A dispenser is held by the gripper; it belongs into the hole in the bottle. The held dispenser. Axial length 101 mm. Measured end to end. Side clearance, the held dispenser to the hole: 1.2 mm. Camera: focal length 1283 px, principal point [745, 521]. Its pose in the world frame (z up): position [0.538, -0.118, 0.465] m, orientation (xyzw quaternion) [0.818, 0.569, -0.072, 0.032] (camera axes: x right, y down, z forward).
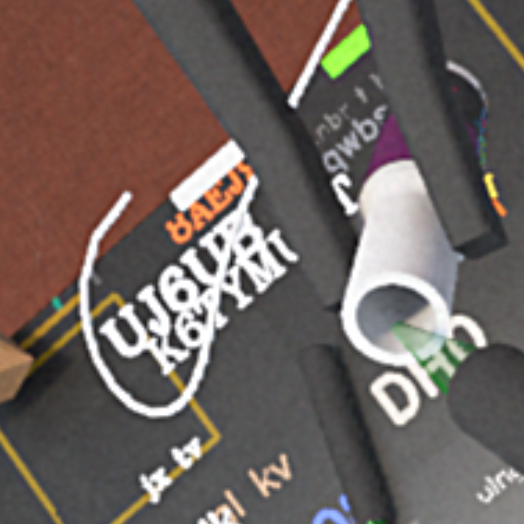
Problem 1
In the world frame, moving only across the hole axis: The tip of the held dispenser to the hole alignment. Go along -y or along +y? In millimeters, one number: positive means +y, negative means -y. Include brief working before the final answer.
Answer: Move right ≈ -0.4 mm, along [0.47, 0.77, -0.43]
Move farther from the camera ≈ 1.4 mm, along [0.57, -0.64, -0.52]
y: -0.4 × 0.77 + 1.4 × -0.64 = -1.2 mm
Final answer: -1.2
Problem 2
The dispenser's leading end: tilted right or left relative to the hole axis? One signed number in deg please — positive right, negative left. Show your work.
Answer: Leading end at [397, 328]
30 mm back along its center line: [490, 389]
If it were straight, that would be at [376, 435]
The difference has a component of 102.6 px right
At about 7.48 px/mm, that's 102.6 / 7.48 = 13.7 mm
Its rear end leans asin(13.7 / 30) = 27° that way, so its leading end points left
Final answer: -27
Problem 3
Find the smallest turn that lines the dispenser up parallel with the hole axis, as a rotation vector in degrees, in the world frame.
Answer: [24, -5, -21]
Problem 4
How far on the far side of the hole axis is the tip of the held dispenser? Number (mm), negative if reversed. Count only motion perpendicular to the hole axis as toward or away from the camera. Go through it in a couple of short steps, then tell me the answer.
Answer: Leading end at [397, 328], hole at [396, 319]
Gap along the axis ≈ 5.0 mm
Pushed straight in, it lands at [400, 312]
Its miss has a component of 7.7 px closer to the camera
Scale that way ≈ 5.53 px/mm
Offset = 7.7 / 5.53 = 1.4 mm
Final answer: -1.4
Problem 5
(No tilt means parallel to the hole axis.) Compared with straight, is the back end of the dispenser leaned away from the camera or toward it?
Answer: Toward the camera
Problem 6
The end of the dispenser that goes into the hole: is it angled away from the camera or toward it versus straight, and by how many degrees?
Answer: Away from the camera, 18°
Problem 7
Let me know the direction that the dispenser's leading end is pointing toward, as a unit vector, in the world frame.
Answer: [-0.63, -0.53, -0.57]
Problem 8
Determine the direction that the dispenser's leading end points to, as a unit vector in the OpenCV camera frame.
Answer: [-0.62, -0.39, 0.68]
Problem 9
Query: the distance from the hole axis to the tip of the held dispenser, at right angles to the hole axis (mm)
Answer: 1.5
